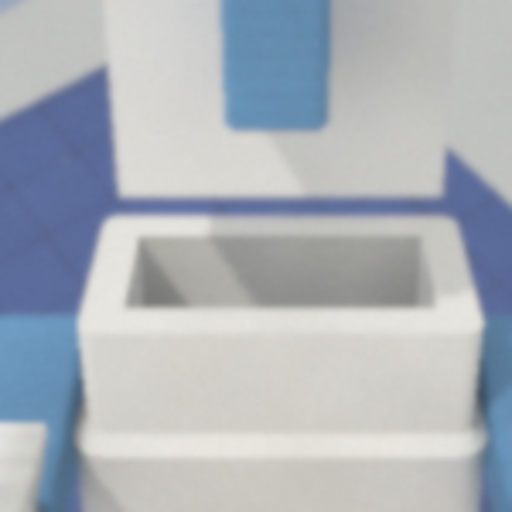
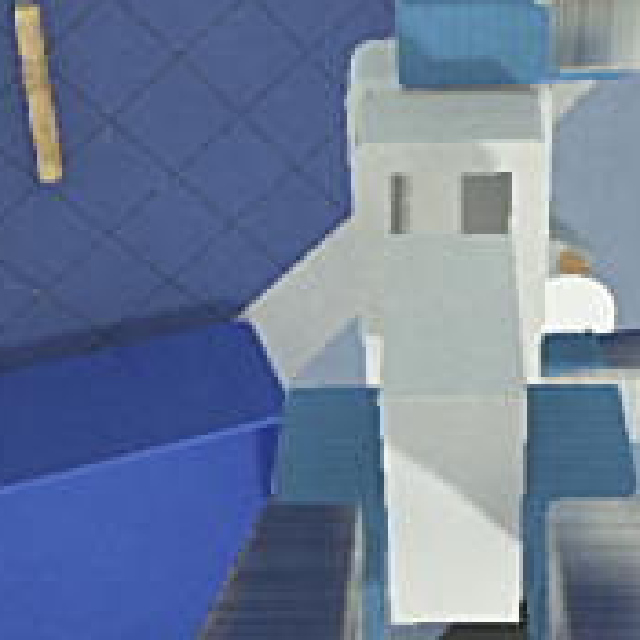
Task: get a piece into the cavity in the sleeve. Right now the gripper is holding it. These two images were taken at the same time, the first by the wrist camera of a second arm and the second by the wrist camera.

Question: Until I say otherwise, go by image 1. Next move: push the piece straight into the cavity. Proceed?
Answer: Yes. It's lined up and straight, so slide it straight in.
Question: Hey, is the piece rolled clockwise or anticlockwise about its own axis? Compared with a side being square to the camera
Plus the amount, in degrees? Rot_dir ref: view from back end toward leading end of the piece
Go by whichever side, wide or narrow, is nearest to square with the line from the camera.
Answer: 0 degrees
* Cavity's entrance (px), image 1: x=280, y=270
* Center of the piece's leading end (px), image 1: x=280, y=164
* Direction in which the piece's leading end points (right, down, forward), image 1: [0.00, 0.85, 0.52]
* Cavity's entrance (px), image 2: x=451, y=284
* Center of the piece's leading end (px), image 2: x=452, y=344
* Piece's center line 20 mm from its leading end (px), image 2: x=454, y=479
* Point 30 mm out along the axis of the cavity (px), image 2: x=453, y=472
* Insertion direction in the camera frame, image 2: [-0.01, -0.58, 0.82]
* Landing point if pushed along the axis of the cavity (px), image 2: x=451, y=284
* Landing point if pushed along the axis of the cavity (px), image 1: x=280, y=270
